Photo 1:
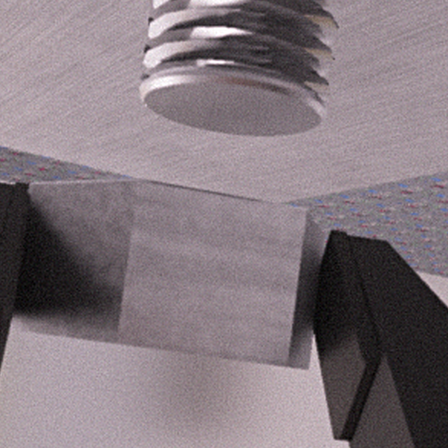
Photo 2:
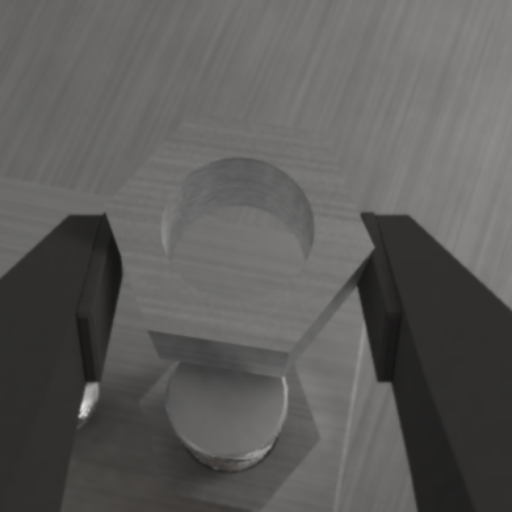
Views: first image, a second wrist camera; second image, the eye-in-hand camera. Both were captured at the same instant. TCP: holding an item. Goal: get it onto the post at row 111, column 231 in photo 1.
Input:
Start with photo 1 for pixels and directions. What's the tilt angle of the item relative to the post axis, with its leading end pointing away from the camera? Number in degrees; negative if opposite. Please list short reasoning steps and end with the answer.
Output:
If it were straight, the item would be seen about 80° from end-on
It's seen about 82° from end-on
Its back end leans 82 - 80 = 2° away from the camera, so its leading end points toward the camera
So: -2

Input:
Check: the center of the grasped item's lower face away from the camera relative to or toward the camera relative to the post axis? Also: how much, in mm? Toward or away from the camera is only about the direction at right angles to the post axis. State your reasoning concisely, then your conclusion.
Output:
Leading end at [183, 208], post at [231, 111]
Gap along the axis ≈ 7.3 mm
Pushed straight on, it lands at [191, 149]
Its miss has a component of 42.3 px away from the camera
Scale that way ≈ 2.31 px/mm
Offset = 42.3 / 2.31 = 18.3 mm
So: 18.3 mm away

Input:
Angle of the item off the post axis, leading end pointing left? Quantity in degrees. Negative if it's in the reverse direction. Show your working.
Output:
Leading end at [183, 208]
10 mm back along its center line: [172, 291]
If it were straight, that would be at [172, 291]
The difference has a component of 0.2 px left
At about 8.45 px/mm, that's 0.2 / 8.45 = 0.0 mm
Its back end leans asin(0.0 / 10) = 0° that way
So: 0
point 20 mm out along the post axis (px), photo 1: [206, 305]
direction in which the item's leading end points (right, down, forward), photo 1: [0.13, -0.99, 0.07]
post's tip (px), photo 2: [226, 395]
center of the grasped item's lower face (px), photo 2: [238, 267]
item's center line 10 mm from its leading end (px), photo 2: [238, 244]
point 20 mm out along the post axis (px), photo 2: [224, 374]
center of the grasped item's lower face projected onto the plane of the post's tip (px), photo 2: [238, 280]
